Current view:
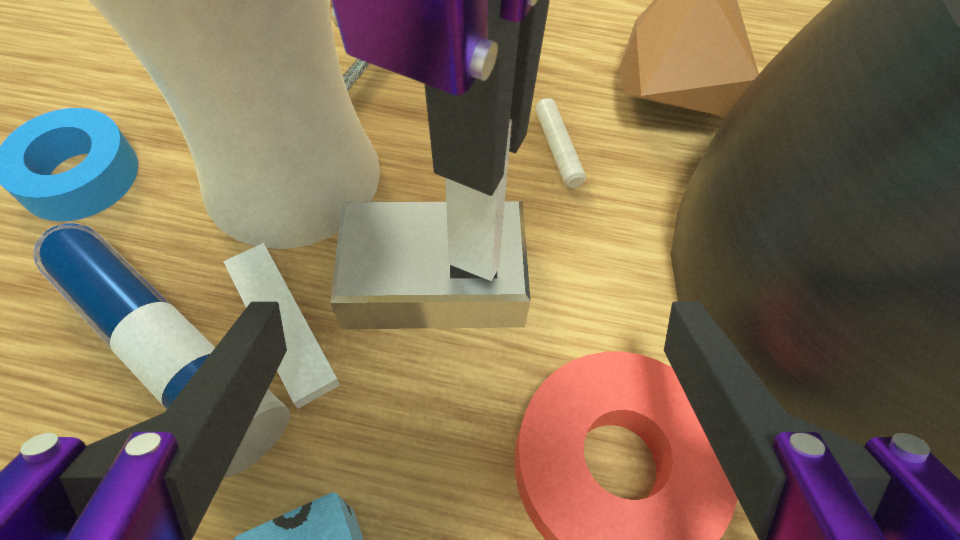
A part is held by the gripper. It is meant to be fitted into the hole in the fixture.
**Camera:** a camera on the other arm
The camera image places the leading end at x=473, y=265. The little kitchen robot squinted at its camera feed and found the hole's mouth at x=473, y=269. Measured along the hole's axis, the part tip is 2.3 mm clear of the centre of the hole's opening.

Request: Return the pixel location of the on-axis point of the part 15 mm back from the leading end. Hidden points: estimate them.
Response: x=474, y=230
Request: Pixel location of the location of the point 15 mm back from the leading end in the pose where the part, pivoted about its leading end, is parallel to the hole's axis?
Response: x=475, y=233
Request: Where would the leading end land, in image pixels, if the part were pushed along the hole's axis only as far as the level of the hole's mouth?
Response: x=473, y=269
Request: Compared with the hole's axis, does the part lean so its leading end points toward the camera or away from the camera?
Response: Toward
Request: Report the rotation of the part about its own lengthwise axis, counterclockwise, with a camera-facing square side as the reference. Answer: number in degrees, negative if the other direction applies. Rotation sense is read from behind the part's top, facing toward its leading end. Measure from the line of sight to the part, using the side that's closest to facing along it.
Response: -24
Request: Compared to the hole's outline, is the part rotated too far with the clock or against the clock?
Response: with
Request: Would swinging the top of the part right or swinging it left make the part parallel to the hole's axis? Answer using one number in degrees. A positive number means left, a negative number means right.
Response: 0
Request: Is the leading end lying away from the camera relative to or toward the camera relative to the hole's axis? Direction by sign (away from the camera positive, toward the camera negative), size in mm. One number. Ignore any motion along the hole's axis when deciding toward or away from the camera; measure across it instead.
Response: 0
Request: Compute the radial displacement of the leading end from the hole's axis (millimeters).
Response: 0
